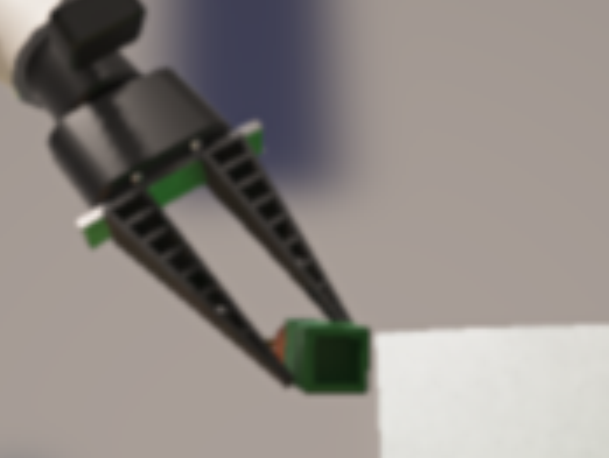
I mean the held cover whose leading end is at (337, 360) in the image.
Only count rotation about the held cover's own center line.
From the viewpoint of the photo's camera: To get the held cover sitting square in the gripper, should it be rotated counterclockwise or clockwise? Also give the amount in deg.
counterclockwise, 32°
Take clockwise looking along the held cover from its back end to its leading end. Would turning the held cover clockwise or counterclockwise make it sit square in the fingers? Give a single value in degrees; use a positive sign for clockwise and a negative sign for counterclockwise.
32
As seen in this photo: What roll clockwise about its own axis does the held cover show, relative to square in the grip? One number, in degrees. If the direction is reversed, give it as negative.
32
